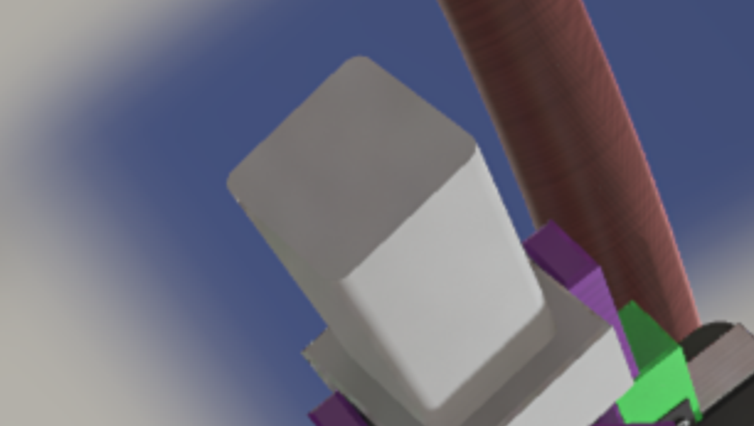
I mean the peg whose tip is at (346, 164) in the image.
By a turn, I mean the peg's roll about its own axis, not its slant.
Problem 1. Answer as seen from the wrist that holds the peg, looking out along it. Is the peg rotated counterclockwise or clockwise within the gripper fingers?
Clockwise

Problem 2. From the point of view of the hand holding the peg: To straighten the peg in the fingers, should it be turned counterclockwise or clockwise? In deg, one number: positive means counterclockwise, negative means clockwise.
6

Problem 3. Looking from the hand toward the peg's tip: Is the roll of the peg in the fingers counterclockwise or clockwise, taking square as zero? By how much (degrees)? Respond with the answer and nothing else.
Clockwise, 6°
